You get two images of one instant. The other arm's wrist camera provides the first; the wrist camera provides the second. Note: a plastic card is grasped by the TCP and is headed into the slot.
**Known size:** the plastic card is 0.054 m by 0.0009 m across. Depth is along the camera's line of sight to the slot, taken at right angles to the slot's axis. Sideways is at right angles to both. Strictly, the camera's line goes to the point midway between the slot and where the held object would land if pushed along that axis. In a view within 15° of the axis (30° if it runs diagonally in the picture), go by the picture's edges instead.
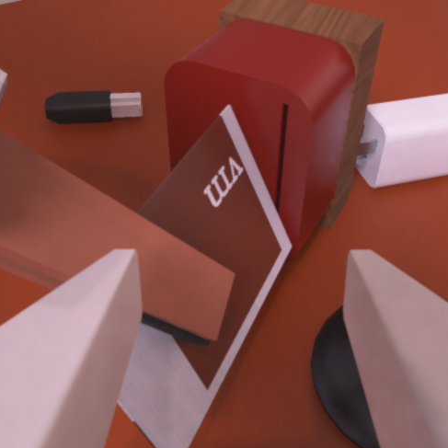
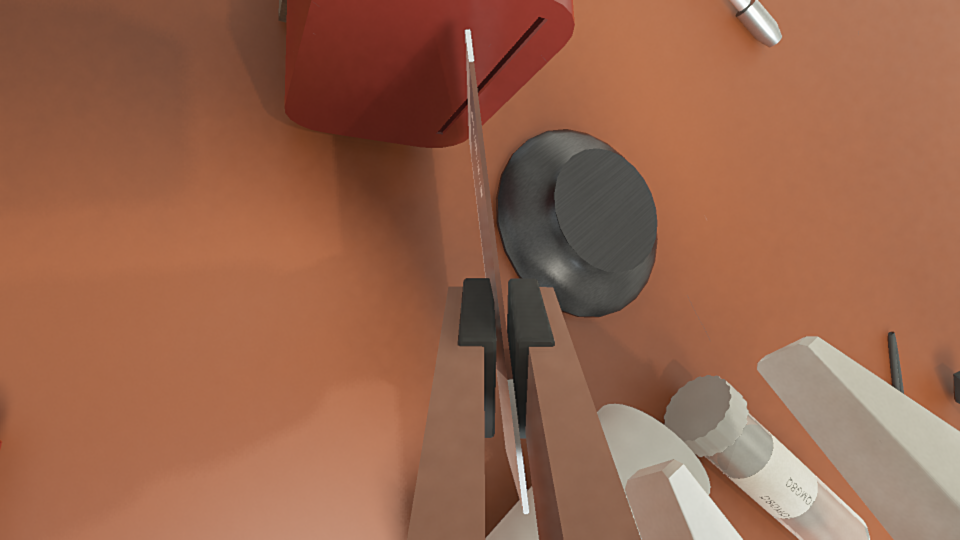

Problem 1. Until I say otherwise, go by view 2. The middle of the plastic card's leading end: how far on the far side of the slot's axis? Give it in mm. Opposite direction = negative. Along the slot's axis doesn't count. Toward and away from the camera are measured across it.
-2.8
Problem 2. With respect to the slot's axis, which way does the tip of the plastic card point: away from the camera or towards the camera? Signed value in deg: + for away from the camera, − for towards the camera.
-3
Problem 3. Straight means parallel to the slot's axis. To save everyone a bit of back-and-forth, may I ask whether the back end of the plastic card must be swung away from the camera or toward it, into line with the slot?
Toward
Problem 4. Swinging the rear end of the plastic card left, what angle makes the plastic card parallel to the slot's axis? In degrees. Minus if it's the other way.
4
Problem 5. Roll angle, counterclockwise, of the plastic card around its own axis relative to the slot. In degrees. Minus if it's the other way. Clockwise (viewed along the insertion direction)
26
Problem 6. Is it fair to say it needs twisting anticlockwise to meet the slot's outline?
No
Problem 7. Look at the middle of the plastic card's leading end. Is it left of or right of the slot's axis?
left
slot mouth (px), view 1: (278, 181)
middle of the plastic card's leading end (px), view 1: (262, 180)
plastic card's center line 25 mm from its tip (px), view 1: (230, 229)
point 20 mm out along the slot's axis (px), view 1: (250, 216)
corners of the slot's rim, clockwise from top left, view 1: (282, 107), (287, 108), (275, 241), (271, 240)
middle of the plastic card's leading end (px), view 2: (469, 96)
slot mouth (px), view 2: (481, 86)
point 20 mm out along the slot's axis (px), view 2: (485, 165)
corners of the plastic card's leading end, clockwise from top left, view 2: (465, 33), (470, 33), (472, 138), (469, 138)
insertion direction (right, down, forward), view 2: [-0.04, -0.98, 0.18]
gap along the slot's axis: 3.9 mm
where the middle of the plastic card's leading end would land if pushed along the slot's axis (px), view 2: (468, 81)
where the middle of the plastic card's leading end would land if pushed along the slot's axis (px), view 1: (267, 174)
